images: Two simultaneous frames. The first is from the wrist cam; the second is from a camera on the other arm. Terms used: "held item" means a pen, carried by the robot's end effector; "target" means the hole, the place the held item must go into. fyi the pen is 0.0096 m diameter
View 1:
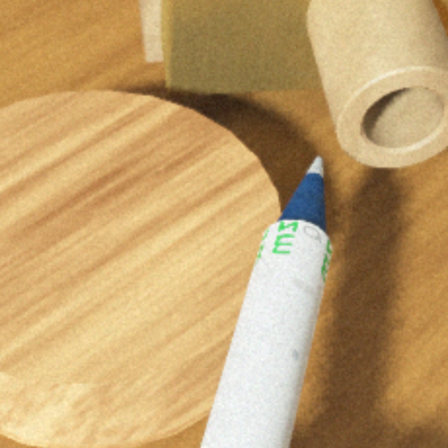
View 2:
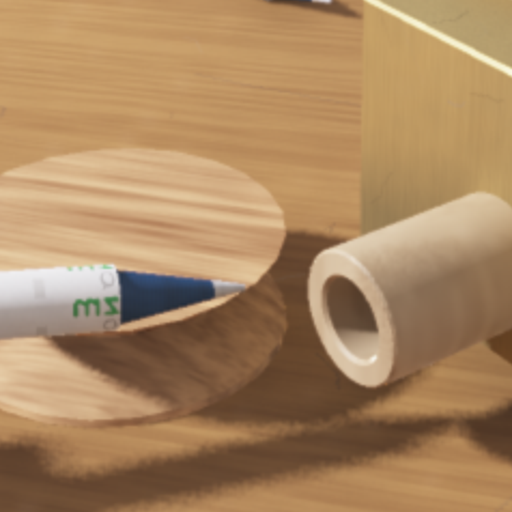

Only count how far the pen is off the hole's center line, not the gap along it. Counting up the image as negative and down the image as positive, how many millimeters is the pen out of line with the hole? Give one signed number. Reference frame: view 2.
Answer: -10 mm
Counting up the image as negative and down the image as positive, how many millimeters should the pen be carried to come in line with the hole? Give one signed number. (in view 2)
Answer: +10 mm
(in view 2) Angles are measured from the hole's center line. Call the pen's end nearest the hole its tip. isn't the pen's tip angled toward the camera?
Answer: yes
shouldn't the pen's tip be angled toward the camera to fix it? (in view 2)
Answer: no
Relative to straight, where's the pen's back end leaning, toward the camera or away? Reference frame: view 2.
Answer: It's leaning away from the camera.
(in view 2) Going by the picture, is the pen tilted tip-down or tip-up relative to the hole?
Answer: tip-down
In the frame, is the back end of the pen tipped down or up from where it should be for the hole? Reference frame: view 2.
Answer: up
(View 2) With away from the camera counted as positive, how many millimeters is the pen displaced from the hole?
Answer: 11 mm
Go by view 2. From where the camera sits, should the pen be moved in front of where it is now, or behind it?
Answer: in front
